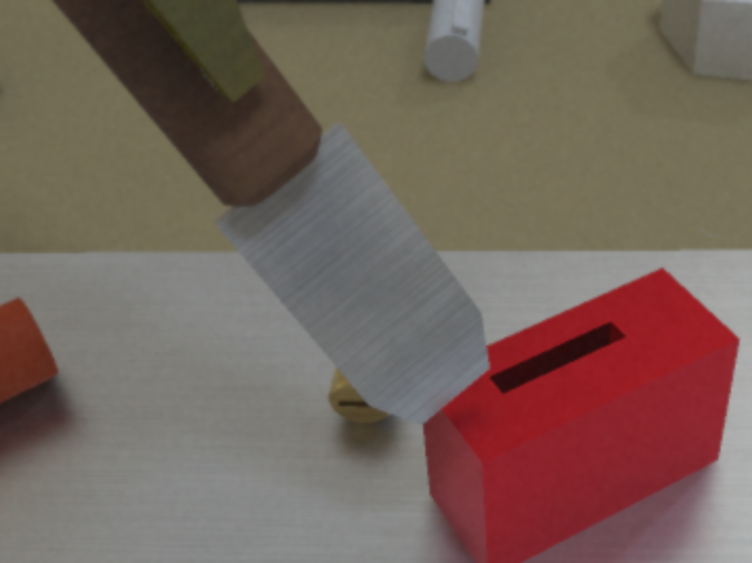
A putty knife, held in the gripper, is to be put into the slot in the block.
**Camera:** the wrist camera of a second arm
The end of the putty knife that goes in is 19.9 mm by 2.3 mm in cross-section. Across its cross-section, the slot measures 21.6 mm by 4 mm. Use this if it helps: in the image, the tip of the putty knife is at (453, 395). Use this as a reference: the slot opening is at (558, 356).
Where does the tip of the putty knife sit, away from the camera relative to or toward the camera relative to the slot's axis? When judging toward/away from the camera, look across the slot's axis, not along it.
Toward

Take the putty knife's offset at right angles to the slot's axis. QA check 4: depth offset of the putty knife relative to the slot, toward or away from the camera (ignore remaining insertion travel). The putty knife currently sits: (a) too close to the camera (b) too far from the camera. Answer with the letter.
a

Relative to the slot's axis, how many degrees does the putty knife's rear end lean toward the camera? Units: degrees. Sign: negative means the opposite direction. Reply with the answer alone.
-10

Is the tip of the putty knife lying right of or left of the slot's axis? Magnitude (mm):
Left, 15.2 mm

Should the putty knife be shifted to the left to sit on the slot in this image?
No

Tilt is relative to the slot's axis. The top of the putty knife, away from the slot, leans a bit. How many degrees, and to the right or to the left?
29° to the left

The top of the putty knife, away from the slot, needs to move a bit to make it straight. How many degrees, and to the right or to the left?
29° to the right

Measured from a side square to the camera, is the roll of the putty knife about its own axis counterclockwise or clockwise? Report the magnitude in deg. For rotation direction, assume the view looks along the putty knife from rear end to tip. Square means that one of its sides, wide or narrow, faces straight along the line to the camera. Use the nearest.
Counterclockwise, 2°

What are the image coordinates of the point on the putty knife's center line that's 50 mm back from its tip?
(234, 118)

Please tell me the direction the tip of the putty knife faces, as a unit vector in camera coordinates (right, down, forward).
[0.54, 0.71, 0.45]

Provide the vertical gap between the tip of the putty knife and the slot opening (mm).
2.6 mm

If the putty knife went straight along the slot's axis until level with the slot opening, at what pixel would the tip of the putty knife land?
(454, 407)

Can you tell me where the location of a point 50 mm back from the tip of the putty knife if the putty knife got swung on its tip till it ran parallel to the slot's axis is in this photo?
(432, 96)

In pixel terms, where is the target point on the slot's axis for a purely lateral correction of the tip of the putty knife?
(558, 344)
